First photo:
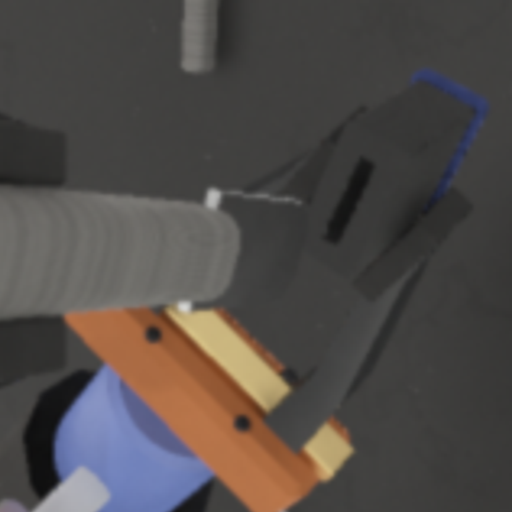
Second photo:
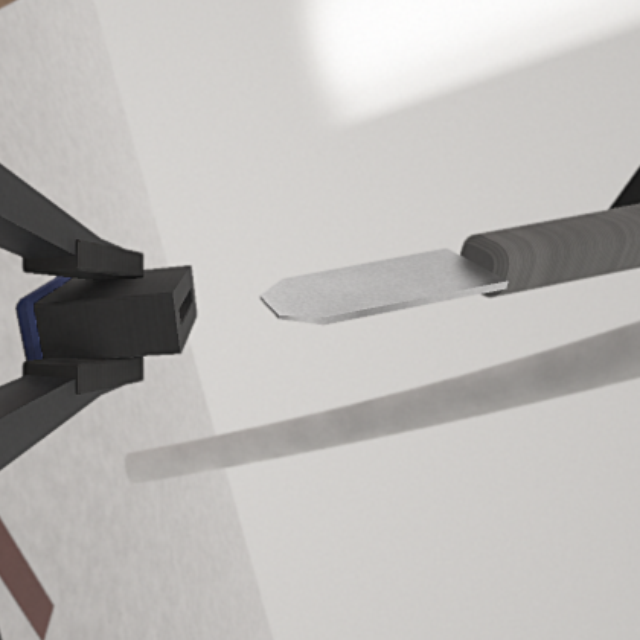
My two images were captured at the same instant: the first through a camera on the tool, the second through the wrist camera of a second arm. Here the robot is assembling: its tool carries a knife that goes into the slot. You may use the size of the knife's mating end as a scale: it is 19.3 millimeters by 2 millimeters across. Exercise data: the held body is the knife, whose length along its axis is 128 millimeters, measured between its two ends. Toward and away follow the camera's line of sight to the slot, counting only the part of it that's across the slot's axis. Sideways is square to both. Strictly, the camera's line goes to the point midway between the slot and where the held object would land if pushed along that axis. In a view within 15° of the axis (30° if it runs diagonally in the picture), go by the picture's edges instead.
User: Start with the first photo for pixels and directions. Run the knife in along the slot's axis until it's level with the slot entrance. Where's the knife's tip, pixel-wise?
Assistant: (346, 218)
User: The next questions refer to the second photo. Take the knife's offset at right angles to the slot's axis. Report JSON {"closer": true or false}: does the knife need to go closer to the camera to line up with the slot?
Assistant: {"closer": false}
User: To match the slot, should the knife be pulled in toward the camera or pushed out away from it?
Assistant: Pushed out
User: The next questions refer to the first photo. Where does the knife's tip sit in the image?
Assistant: (299, 251)
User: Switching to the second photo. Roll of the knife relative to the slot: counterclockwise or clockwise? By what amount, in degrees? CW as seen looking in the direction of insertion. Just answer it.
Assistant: Counterclockwise, 16 degrees
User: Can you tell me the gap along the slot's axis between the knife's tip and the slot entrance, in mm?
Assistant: 18.9 mm
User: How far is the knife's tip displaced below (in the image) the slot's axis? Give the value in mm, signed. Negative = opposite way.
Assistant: 1.8
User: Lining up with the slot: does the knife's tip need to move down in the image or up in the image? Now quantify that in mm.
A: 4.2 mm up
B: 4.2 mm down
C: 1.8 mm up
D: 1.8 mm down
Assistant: C
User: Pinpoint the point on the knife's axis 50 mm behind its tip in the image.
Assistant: (467, 268)
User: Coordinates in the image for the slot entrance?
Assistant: (186, 305)
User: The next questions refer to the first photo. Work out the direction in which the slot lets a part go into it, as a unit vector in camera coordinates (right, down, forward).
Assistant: [0.65, -0.35, 0.67]
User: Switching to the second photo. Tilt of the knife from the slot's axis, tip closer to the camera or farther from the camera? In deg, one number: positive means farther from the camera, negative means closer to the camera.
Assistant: -25
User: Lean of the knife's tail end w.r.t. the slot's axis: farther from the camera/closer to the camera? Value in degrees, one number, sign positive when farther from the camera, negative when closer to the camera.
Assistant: 25
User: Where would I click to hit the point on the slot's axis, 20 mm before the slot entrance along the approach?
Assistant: (273, 298)
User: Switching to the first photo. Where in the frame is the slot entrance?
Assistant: (347, 202)
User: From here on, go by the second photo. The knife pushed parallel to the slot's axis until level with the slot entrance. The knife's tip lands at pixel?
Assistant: (185, 313)
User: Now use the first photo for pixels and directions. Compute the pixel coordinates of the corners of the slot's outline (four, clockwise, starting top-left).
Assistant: (360, 155), (375, 165), (336, 247), (321, 238)
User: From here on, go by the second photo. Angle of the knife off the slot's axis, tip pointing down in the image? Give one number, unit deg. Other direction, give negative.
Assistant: 6
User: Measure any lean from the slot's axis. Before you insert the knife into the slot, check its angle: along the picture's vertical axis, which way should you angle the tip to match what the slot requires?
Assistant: Up
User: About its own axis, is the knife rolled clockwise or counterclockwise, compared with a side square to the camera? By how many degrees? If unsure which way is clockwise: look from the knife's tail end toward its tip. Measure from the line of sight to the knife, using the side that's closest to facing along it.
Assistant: Counterclockwise, 33 degrees
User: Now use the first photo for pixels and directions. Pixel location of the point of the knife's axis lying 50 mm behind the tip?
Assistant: (203, 251)
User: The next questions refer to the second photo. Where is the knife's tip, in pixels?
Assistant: (268, 306)
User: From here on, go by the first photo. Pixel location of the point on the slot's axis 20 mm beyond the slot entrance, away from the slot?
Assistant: (298, 237)
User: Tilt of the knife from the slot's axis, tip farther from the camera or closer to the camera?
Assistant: Farther
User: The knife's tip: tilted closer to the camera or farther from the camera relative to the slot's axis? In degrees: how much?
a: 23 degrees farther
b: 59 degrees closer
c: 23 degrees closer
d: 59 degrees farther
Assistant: a
